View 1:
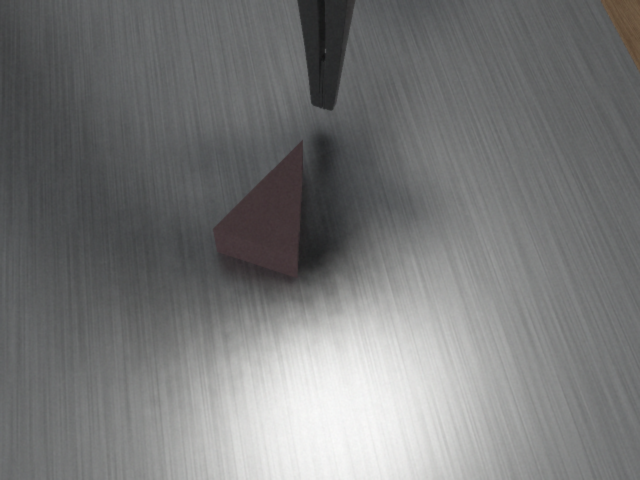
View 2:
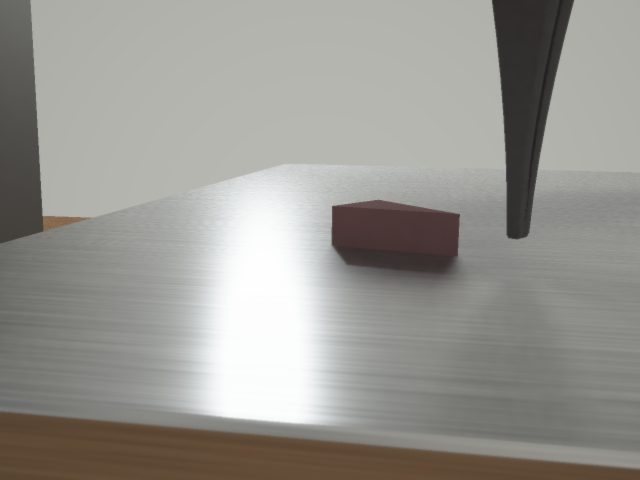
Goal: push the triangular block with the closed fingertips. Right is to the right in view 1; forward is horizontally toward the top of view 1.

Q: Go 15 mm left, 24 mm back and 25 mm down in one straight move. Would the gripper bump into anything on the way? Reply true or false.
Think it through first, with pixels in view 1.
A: Path of the gripper's tip: (323, 105) to (290, 183)
Height above the table: 11 mm to -14 mm
After 18 mm, a finger hits the table at (311, 138).
Answer: true
